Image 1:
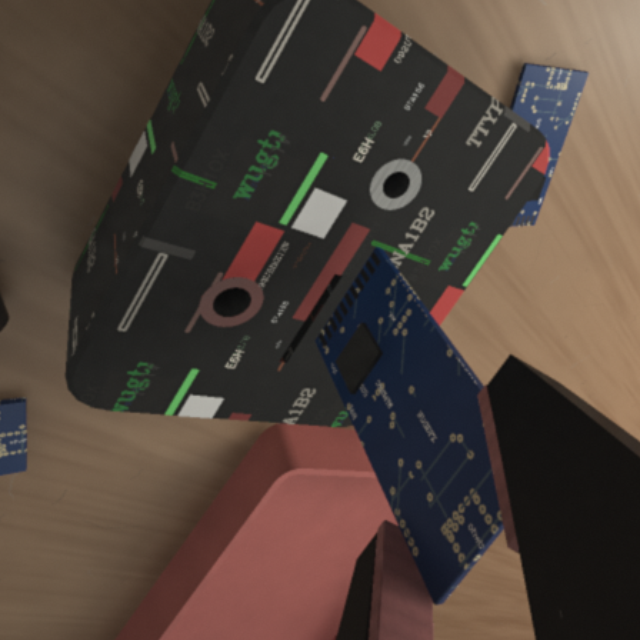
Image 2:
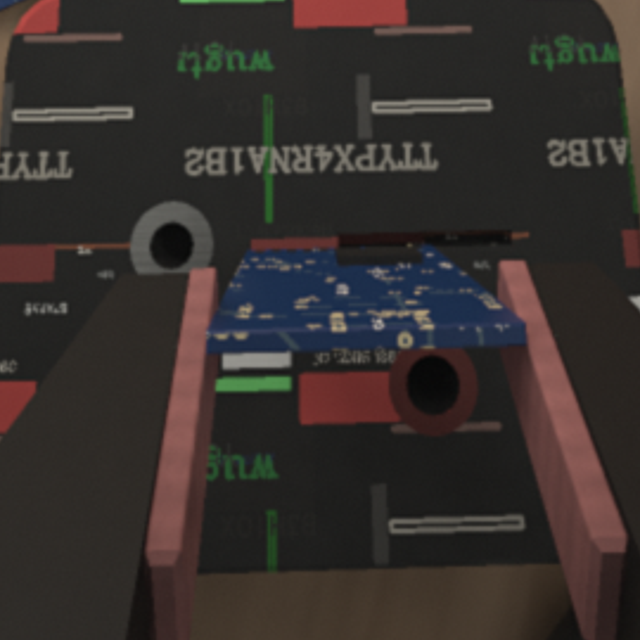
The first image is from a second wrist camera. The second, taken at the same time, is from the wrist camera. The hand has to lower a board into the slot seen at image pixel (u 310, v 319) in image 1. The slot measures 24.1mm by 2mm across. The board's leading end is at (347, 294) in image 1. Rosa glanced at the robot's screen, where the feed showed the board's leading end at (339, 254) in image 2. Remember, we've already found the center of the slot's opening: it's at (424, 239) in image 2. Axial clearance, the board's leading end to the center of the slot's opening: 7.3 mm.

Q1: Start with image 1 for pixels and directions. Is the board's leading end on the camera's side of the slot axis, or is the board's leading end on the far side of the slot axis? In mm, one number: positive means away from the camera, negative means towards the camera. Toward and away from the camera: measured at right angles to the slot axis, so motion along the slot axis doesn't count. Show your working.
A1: Leading end at (347, 294), slot at (310, 319)
Gap along the axis ≈ 7.3 mm
Pushed straight in, it lands at (335, 274)
Its miss has a component of 28.2 px towards the camera
Scale that way ≈ 3.49 px/mm
Offset = 28.2 / 3.49 = 8.1 mm
Final answer: -8.1
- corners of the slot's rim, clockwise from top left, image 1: (334, 273), (342, 275), (286, 363), (278, 361)
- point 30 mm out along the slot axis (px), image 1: (361, 430)
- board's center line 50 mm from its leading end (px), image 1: (482, 529)
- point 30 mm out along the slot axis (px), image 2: (461, 269)
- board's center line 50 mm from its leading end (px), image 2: (365, 333)
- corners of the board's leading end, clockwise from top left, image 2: (248, 249), (430, 245), (431, 258), (248, 263)
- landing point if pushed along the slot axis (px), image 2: (337, 247)
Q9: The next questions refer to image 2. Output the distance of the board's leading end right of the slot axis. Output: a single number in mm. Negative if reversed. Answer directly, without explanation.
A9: -12.0
